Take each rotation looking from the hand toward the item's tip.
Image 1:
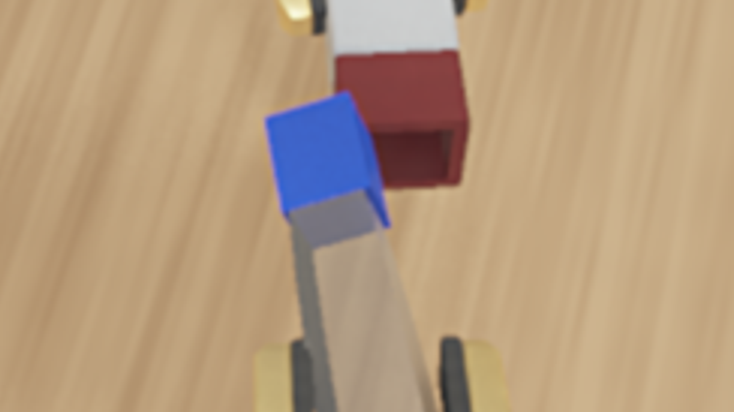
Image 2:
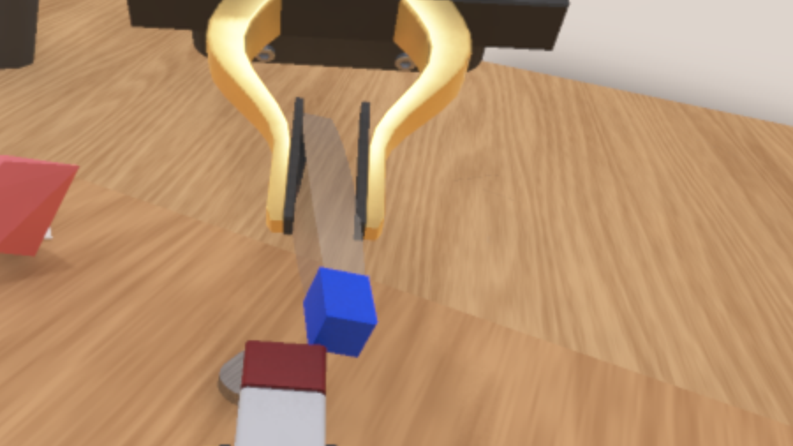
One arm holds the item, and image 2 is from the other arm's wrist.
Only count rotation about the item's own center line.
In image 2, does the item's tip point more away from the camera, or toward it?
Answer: toward
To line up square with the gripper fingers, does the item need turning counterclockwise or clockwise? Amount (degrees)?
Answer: clockwise, 16 degrees
